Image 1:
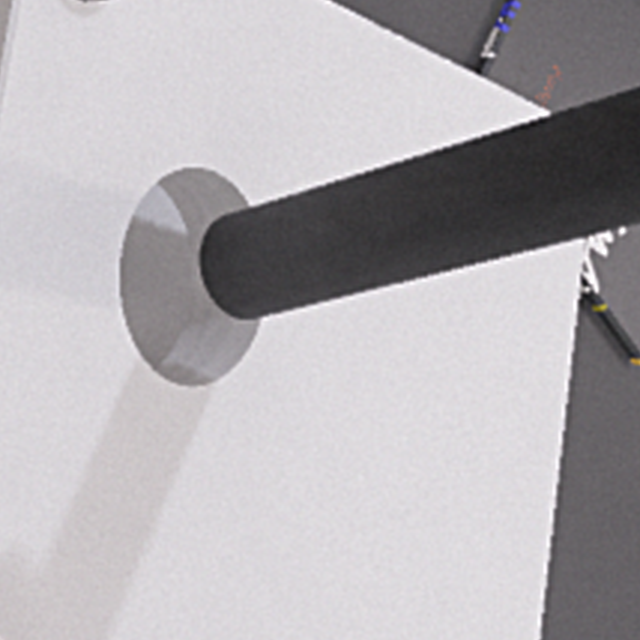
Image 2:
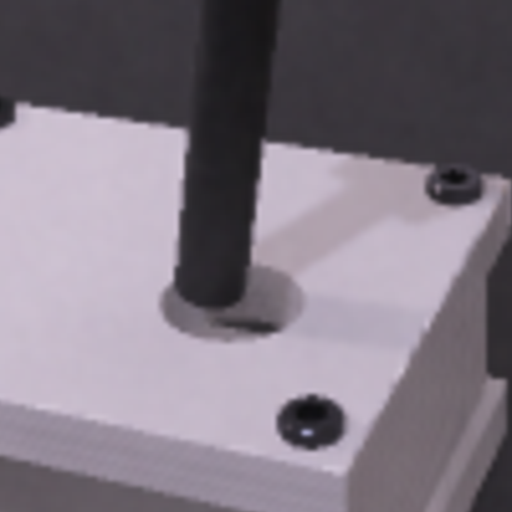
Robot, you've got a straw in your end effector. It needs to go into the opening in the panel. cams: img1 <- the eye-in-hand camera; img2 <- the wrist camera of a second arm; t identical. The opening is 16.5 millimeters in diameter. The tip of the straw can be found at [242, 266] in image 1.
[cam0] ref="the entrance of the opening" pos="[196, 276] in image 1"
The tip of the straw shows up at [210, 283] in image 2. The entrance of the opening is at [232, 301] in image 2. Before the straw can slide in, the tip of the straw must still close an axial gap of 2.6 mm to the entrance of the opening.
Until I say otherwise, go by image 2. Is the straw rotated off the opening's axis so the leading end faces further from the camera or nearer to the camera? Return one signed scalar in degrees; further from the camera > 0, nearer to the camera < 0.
11.8
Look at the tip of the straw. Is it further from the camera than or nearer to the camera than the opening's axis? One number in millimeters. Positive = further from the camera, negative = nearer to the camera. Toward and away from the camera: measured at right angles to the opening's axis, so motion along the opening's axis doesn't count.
-0.3
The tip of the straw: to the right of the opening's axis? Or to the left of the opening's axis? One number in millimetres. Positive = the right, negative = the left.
-2.3
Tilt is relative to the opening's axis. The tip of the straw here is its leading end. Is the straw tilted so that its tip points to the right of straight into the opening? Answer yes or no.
no
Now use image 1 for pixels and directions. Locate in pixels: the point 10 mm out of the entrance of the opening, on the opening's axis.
[298, 277]
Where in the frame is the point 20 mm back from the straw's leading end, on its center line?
[427, 214]
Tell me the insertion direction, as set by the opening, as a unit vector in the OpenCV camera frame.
[-0.76, 0.04, 0.64]
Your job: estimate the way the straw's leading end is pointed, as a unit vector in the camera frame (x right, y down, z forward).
[-0.64, 0.22, 0.73]
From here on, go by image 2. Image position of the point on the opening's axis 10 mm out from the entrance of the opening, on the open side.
[228, 224]
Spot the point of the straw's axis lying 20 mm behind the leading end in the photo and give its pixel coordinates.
[224, 147]
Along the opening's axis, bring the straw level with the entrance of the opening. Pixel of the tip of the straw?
[211, 303]
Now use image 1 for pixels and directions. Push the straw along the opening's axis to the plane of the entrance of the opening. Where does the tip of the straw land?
[215, 266]
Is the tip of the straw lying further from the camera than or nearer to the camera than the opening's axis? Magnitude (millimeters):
2.2 mm further
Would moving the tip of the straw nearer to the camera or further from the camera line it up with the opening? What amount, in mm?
2.2 mm nearer
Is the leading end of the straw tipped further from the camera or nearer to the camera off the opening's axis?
Further
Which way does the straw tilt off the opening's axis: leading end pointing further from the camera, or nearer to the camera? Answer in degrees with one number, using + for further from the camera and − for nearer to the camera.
9.0
